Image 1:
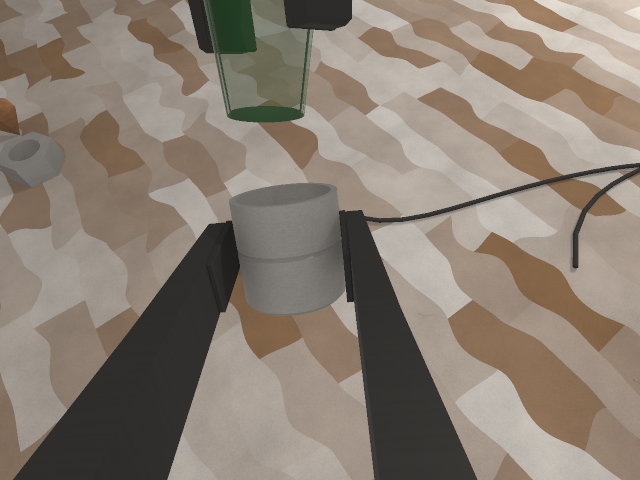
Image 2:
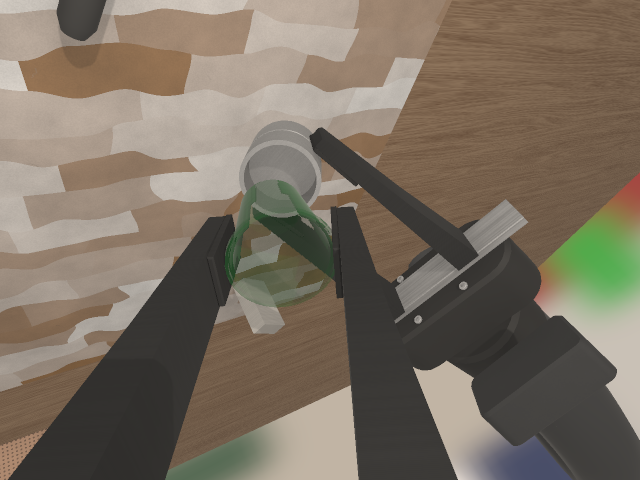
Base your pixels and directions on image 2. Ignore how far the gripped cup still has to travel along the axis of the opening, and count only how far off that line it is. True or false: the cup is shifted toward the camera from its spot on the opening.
False
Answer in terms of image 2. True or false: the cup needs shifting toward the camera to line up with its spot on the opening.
True
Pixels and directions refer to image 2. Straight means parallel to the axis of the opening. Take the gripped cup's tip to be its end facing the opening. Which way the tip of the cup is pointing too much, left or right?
It points too much to the left.
